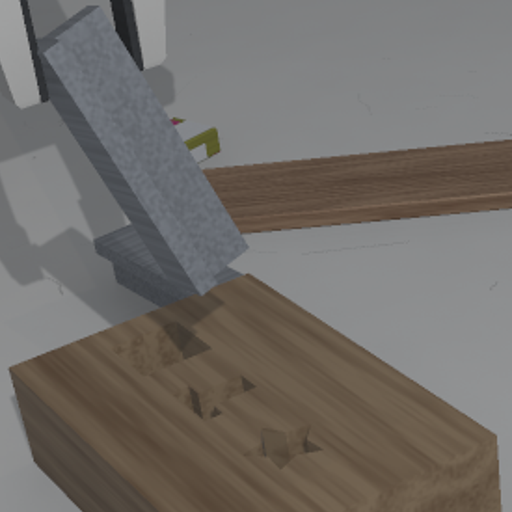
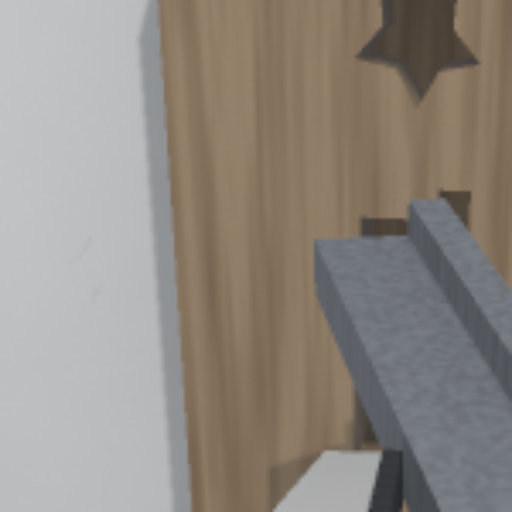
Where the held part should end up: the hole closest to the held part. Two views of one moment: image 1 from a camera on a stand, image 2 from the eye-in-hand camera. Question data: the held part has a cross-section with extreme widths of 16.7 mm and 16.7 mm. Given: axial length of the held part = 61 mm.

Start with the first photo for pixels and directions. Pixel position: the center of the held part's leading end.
(214, 267)
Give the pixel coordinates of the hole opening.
(218, 393)
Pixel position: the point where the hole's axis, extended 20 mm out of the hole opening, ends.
(204, 320)
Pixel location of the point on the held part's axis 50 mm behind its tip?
(91, 75)
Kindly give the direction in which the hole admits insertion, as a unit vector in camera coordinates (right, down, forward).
[0.10, 0.81, 0.57]
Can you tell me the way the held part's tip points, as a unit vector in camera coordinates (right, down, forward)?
[0.46, 0.73, 0.51]
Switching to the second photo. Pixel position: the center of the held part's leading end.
(379, 263)
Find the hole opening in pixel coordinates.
(414, 244)
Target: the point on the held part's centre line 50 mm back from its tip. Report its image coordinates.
(497, 477)
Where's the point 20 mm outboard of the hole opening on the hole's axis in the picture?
(407, 271)
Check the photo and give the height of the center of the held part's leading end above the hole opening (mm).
33.9 mm
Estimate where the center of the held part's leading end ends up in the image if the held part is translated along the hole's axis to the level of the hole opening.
(396, 217)
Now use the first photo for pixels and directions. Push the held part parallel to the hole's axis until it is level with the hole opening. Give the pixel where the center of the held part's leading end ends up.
(237, 395)
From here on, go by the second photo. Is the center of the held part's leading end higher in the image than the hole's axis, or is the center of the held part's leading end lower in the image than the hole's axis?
higher
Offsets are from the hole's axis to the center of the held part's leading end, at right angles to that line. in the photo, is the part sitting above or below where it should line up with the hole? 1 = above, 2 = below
1
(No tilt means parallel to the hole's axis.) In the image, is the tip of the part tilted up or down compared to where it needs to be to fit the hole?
up
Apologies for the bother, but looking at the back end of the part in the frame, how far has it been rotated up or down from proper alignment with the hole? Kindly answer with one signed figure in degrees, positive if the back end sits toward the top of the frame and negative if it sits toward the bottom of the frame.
-13°
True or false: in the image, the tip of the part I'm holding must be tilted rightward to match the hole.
True
